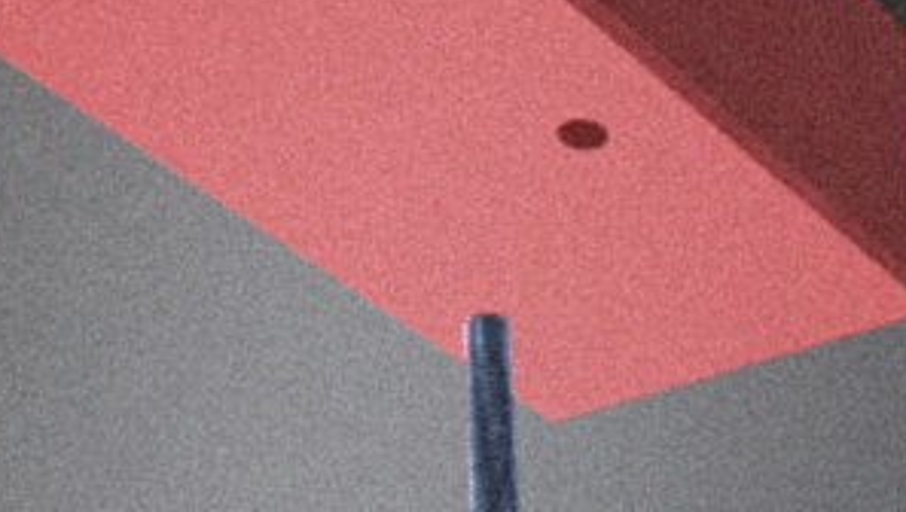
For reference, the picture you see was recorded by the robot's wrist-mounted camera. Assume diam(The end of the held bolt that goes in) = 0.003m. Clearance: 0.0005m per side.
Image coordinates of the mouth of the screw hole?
x=582, y=135
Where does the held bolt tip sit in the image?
x=486, y=321
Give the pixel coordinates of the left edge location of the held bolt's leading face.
x=463, y=322
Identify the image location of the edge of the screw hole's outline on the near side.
x=584, y=119
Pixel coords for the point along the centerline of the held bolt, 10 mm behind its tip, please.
x=494, y=479
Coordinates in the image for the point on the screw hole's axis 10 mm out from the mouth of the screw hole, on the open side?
x=575, y=256
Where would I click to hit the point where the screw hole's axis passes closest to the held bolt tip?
x=569, y=358
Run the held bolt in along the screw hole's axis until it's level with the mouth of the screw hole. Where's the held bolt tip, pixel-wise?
x=509, y=98
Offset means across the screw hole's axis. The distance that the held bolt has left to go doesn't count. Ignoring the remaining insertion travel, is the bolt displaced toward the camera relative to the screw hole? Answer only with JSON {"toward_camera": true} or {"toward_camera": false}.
{"toward_camera": true}
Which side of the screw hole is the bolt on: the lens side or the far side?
the lens side
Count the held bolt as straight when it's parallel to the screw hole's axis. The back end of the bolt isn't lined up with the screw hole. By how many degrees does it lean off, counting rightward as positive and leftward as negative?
+8°
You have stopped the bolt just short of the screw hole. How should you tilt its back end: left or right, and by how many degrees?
Left, 8°
